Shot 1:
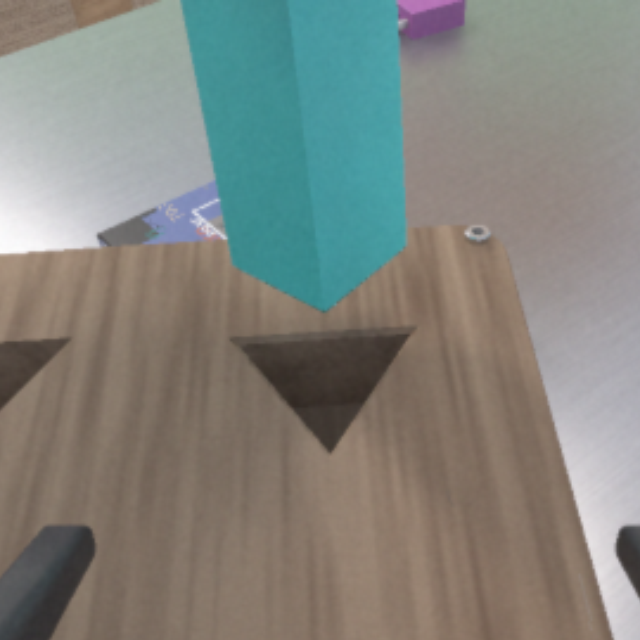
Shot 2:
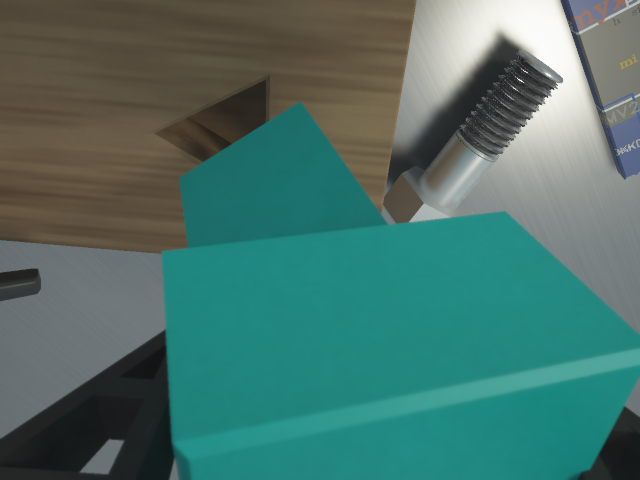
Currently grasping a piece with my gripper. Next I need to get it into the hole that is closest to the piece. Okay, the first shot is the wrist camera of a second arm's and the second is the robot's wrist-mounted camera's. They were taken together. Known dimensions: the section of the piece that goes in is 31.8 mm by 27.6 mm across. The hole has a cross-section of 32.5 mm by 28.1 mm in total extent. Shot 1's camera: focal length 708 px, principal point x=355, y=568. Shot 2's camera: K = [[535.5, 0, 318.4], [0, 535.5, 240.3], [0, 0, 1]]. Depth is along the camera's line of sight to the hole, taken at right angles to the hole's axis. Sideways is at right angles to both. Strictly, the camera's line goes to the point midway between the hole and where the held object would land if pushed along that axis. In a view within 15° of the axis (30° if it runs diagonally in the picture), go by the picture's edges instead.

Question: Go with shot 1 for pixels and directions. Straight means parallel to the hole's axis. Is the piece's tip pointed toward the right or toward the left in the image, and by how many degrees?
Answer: Toward the right, 2°
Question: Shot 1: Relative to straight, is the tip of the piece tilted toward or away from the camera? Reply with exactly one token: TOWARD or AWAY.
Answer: TOWARD
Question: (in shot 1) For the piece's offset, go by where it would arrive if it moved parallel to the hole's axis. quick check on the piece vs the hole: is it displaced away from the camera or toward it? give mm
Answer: away from the camera, 10 mm
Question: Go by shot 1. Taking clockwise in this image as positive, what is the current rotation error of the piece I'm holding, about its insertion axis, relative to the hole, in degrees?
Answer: -2°
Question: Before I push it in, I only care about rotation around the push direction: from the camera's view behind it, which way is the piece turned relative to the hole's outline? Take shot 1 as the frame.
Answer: Counterclockwise
